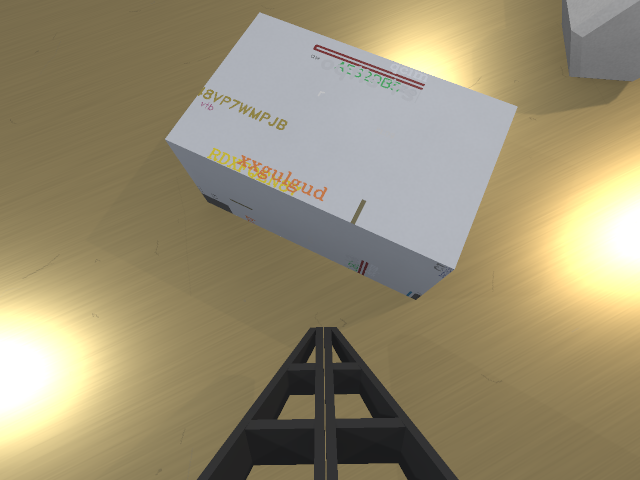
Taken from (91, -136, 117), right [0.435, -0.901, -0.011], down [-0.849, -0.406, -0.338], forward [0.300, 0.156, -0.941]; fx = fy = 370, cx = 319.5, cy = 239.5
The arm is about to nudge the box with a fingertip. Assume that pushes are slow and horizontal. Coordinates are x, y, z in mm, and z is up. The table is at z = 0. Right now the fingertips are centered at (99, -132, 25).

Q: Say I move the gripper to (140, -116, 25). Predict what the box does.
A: It slides along with almost no turn.

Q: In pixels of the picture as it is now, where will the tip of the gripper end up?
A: (334, 175)
